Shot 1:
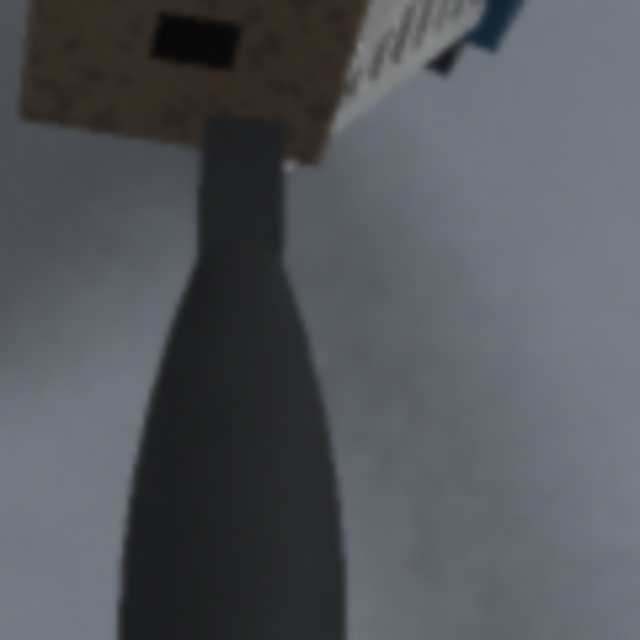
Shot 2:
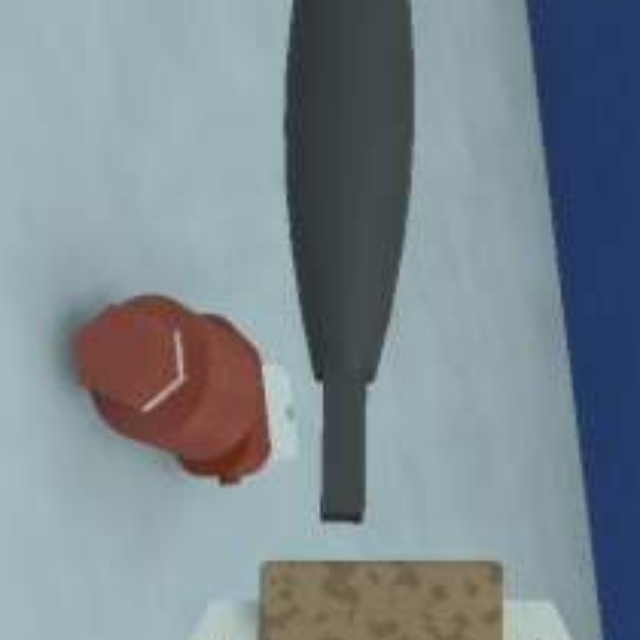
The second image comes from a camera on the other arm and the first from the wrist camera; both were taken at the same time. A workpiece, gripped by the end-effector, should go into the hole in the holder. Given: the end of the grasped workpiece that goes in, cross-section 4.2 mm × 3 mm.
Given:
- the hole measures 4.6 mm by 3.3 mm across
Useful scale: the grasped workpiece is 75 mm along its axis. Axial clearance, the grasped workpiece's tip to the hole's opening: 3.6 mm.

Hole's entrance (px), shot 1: (196, 41)
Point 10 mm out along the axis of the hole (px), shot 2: (386, 438)
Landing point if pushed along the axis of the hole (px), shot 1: (242, 91)
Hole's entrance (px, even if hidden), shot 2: (385, 576)
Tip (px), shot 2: (342, 518)
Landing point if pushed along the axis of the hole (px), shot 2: (341, 570)
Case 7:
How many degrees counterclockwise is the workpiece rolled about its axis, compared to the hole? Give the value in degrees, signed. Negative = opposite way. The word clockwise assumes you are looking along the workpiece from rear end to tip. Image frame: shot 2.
5
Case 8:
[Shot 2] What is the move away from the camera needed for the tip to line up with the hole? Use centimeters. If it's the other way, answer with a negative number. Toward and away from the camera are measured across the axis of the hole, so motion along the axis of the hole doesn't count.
0.30
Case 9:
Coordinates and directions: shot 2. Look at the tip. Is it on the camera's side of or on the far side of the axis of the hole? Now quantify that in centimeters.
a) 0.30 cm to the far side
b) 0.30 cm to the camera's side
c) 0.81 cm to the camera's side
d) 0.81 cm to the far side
b
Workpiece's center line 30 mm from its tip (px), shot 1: (233, 578)
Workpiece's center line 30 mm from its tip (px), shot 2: (349, 122)
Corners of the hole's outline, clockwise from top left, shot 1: (159, 10), (244, 24), (232, 71), (148, 58)
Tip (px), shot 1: (241, 136)
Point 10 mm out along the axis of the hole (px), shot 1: (191, 171)
